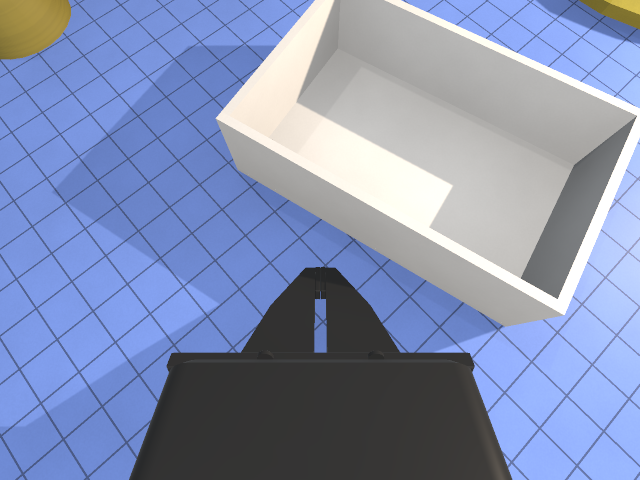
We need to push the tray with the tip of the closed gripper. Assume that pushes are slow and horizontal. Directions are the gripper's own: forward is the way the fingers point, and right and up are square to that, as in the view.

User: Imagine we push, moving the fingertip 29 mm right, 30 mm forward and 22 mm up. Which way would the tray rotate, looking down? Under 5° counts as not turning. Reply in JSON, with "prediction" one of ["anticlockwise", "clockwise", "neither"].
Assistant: {"prediction": "neither"}

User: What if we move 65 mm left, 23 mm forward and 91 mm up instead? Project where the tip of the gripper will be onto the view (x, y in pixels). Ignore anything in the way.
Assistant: (133, 27)

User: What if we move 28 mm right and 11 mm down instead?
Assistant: (382, 289)
